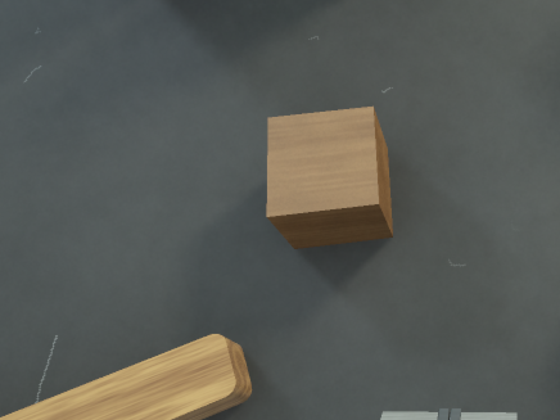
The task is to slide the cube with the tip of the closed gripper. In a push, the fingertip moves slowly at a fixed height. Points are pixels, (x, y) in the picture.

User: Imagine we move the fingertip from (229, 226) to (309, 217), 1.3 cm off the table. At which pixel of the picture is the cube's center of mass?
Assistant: (332, 179)

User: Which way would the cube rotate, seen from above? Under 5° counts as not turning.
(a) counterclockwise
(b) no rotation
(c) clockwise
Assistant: a
